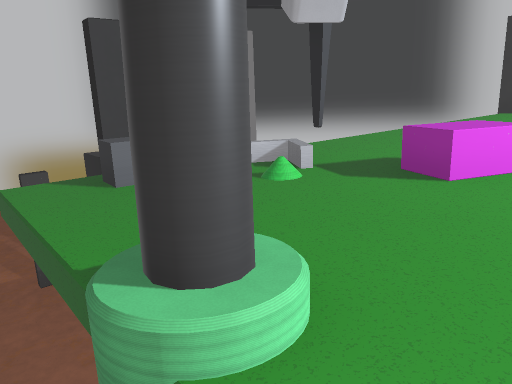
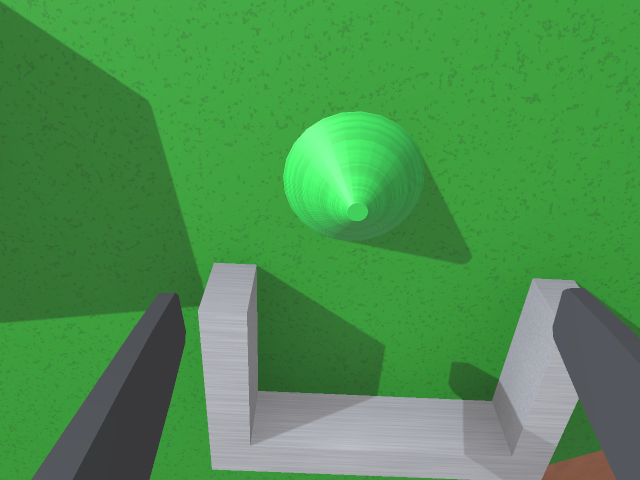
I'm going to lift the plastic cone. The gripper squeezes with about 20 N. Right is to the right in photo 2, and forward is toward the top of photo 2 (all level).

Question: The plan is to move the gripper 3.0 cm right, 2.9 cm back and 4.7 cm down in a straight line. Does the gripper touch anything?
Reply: Yes.
